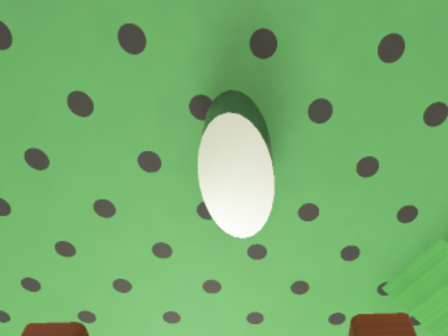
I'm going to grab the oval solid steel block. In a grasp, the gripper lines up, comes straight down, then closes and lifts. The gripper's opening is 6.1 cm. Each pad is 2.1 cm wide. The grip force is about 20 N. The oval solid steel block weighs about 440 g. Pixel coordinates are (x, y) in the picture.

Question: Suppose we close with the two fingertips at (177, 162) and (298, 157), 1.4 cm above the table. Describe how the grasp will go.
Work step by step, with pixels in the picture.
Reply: Way in: clear.
The fingers overlap it by 1.7 cm from their tips.
Width at the pads: 3.5 cm
Once gripped, the pads press on it head-on.
Weight: about 440 g
Center of mass: (237, 167), 0.3 cm horizontally from the middle of where it's gripped
The pads can hold that.
Answer: It's held firmly, and lifts cleanly.
